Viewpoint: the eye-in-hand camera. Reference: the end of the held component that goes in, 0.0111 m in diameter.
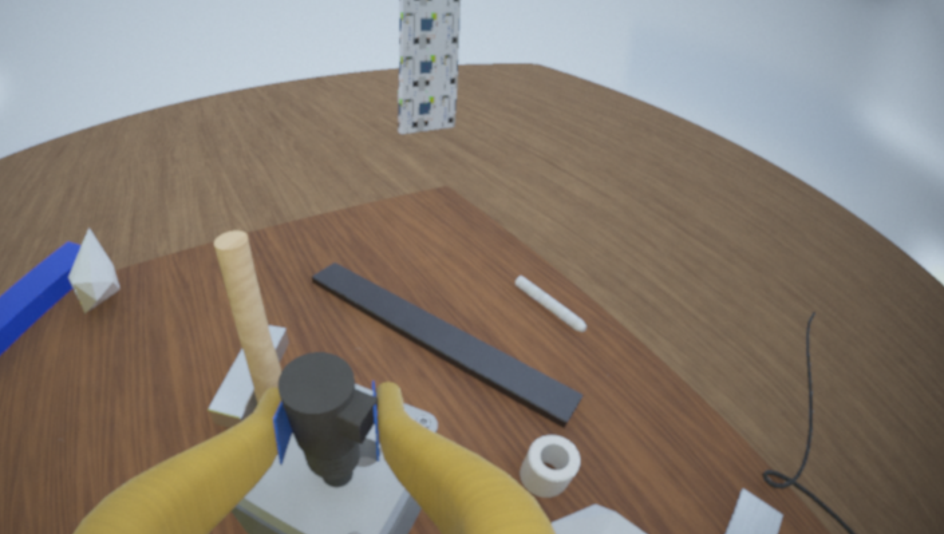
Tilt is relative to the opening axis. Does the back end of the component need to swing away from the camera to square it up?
Yes

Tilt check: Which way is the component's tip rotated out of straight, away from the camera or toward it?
The tip is rotated 3° away from the camera.

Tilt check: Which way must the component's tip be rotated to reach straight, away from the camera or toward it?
The tip must be rotated 3° toward the camera.

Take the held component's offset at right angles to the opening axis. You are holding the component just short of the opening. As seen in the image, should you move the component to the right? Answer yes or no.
Yes

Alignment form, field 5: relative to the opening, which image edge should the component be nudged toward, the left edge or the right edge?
Right edge

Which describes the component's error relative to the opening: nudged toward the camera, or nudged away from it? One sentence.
It's nudged toward the camera.

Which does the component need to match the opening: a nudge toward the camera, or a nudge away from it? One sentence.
It needs a nudge away from the camera.

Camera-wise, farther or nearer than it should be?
Nearer
